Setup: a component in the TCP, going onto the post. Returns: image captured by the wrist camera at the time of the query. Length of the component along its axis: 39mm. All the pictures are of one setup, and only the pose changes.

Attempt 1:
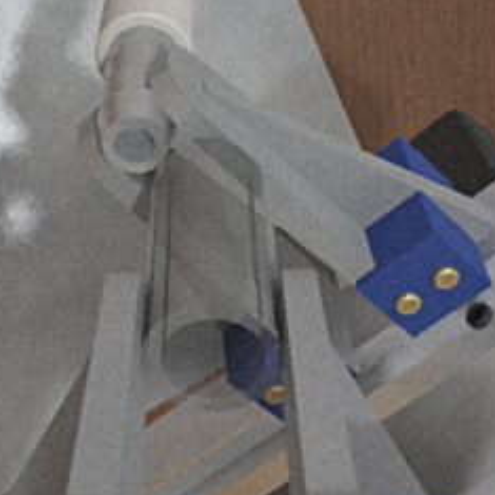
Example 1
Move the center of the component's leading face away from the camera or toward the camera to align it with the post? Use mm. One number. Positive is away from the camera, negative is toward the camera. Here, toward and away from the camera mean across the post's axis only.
-7.4
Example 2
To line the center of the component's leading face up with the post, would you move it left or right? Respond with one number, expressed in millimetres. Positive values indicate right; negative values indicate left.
-12.1
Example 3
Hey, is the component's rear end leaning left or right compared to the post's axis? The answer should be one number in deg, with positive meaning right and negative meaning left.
0
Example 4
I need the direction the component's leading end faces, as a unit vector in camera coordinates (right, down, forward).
[-0.01, -0.51, 0.86]

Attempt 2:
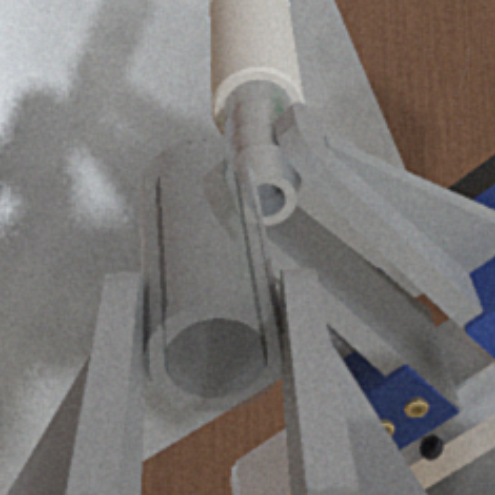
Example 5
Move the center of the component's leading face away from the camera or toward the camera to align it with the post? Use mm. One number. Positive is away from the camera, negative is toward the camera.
4.9
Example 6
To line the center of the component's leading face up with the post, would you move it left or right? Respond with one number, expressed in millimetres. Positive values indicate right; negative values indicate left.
10.8
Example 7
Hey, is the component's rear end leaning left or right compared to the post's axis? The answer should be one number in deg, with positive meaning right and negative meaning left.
4
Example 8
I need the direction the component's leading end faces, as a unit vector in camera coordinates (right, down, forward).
[-0.08, -0.51, 0.86]

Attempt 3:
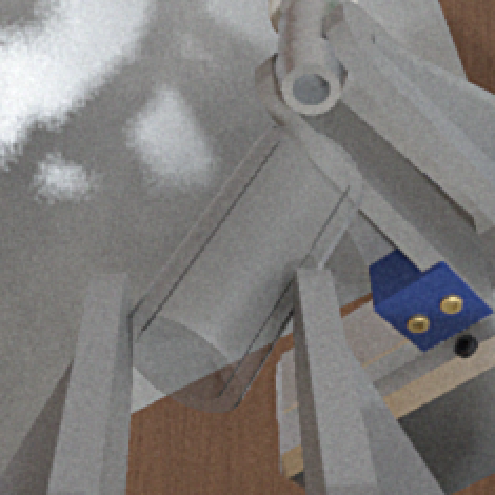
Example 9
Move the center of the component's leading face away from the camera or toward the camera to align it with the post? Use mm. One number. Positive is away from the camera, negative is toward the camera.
0.1
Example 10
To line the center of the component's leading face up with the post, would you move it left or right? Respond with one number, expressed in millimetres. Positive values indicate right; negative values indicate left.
0.0
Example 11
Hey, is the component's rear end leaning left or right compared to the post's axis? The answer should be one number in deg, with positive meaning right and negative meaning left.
-24
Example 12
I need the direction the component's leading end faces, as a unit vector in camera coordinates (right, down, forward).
[0.48, -0.62, 0.63]

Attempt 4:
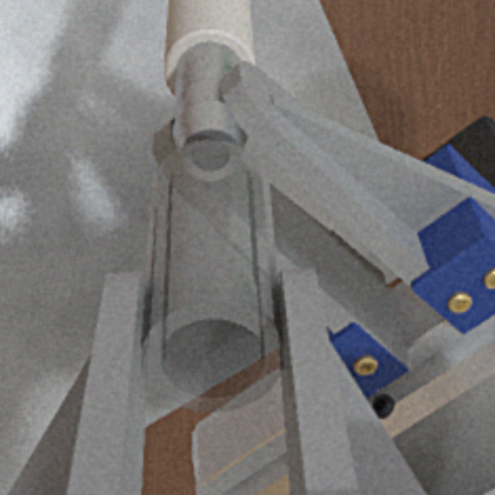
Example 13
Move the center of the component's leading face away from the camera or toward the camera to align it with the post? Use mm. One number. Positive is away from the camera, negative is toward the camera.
0.0
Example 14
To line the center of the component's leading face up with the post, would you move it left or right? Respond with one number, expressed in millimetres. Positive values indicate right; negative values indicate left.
0.0
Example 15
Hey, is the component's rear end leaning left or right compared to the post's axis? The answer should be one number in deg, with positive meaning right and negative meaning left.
0
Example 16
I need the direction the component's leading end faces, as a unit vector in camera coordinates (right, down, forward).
[-0.01, -0.51, 0.86]
